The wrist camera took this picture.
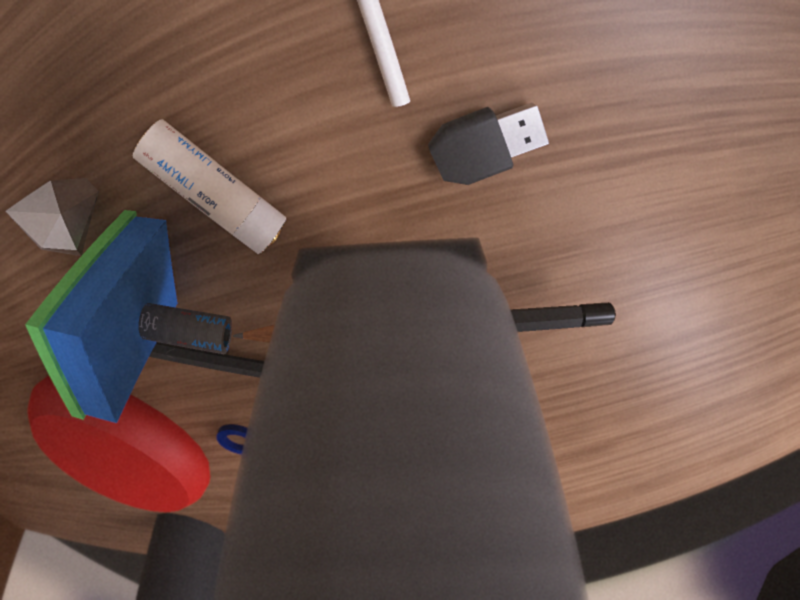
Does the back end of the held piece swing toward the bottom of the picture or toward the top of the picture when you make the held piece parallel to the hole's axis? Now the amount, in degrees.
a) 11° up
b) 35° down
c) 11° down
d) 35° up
c

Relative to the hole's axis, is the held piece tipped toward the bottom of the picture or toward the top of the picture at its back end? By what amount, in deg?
11° up

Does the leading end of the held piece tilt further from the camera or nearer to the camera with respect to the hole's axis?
further

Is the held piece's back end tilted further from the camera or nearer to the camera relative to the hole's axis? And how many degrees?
10° nearer
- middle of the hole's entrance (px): (226,335)
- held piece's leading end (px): (233,335)
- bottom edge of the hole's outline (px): (225,347)
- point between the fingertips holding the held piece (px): (402,320)
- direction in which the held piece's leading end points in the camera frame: [-1.00, 0.06, 0.02]
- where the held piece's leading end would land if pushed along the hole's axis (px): (226,334)
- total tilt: 15°
